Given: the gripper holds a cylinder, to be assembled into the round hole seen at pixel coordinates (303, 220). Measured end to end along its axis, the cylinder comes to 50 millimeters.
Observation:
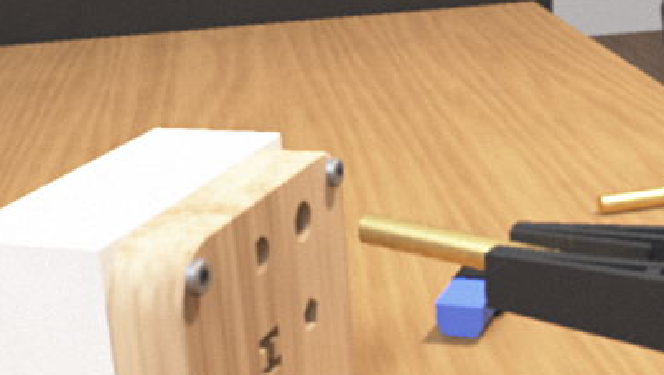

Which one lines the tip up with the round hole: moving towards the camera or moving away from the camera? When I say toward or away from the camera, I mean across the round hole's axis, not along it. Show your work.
Tip at x=366, y=227, round hole at x=303, y=220
Gap along the axis ≈ 17.1 mm
Pushed straight in, it lands at x=283, y=222
Its miss has a component of 20.3 px towards the camera
Scale that way ≈ 2.09 px/mm
Offset = 20.3 / 2.09 = 9.7 mm
Final answer: Away
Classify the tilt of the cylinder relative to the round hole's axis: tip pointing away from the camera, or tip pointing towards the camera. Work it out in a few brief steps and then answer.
If it were straight, the cylinder would be seen about 69° from end-on
It's seen about 62° from end-on
Its back end leans 69 - 62 = 7° towards the camera, so its tip points away from the camera
Final answer: Away
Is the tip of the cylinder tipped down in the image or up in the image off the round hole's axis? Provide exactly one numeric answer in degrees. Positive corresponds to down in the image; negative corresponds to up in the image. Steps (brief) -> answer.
Tip at x=366, y=227
20 mm back along its center line: x=462, y=248
If it were straight, that would be at x=469, y=233
The difference has a component of 14.7 px down in the image
At about 5.55 px/mm, that's 14.7 / 5.55 = 2.6 mm
Its back end leans asin(2.6 / 20) = 7° that way, so its tip points up in the image
Final answer: -7
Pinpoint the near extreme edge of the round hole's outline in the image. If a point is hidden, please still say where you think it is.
x=295, y=220
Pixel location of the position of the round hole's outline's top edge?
x=304, y=200
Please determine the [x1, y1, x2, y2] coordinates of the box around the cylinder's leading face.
[358, 211, 374, 243]
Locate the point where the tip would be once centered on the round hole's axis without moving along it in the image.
x=384, y=225
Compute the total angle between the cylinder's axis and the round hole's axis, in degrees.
10 degrees
